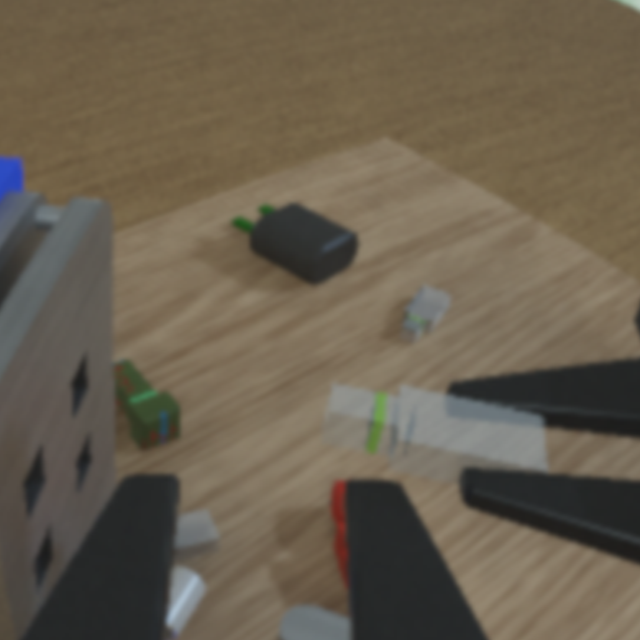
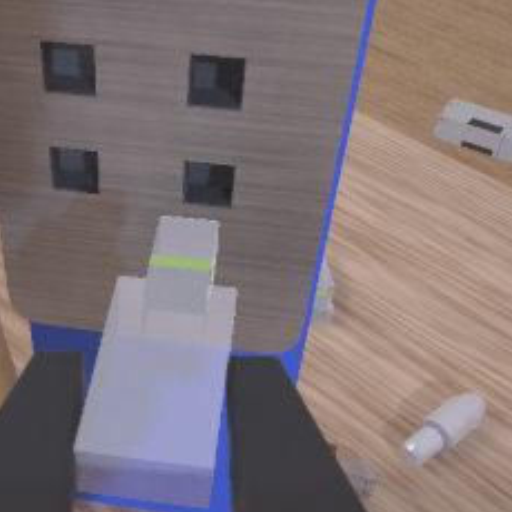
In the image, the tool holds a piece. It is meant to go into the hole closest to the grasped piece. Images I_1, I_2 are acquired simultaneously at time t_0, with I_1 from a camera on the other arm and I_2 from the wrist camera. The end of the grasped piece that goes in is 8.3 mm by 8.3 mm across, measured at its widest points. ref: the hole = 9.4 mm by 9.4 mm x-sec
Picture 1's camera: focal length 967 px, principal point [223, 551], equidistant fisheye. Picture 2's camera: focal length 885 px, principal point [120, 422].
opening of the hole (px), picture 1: [79, 385]
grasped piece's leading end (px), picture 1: [326, 413]
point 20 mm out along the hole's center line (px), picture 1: [179, 402]
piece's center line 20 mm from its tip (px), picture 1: [428, 434]
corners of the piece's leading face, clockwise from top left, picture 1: [332, 384], [328, 411], [321, 441], [325, 414]
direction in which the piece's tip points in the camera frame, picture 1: [-0.98, -0.19, 0.03]
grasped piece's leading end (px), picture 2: [188, 240]
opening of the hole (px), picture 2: [215, 83]
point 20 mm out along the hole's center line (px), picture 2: [200, 144]
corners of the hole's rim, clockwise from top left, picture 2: [191, 55], [244, 60], [239, 109], [188, 104]
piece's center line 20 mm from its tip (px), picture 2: [169, 340]
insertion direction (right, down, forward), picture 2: [0.20, -0.75, 0.63]
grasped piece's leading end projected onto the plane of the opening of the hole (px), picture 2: [228, 72]
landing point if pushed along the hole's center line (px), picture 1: [82, 370]
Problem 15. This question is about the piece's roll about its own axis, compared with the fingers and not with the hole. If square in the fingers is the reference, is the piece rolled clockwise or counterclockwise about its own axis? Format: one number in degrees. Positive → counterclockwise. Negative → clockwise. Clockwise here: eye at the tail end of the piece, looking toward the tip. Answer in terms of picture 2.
0.2
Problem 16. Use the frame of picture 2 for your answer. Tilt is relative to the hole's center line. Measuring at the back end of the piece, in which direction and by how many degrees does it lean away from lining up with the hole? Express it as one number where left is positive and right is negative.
-1.7°
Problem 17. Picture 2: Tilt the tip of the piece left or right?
Right
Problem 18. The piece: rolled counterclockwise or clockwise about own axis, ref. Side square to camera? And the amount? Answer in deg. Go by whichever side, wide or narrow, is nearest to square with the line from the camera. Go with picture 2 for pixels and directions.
6.1° counterclockwise
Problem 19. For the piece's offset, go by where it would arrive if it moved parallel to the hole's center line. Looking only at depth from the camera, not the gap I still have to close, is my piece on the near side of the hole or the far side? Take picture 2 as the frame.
It's on the near side.
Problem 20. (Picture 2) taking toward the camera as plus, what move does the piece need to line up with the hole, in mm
-2.5 mm
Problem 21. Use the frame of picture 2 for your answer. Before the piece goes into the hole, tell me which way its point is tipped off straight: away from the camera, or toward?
Toward
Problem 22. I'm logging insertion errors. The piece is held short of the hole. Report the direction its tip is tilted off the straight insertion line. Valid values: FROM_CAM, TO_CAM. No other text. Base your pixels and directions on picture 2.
TO_CAM
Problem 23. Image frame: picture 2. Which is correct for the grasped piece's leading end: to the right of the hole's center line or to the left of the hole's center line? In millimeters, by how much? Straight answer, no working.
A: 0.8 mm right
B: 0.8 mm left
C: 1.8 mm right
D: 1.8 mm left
C
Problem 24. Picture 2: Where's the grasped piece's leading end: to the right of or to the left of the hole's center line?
right
